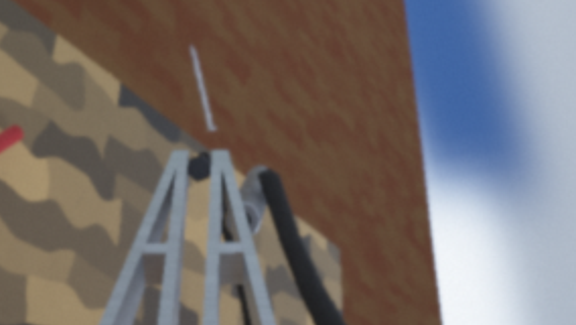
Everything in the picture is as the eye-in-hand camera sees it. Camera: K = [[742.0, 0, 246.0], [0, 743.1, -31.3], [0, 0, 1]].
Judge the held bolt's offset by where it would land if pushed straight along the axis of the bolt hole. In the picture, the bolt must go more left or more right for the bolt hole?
More right

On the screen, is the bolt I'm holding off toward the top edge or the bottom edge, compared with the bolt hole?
top

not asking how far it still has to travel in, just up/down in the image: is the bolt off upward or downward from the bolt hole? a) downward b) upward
b

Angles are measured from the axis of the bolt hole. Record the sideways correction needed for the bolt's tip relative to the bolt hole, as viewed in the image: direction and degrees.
Right, 7°

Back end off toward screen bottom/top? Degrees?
Toward screen top, 4°

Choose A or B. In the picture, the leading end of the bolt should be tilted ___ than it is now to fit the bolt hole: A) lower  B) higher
B
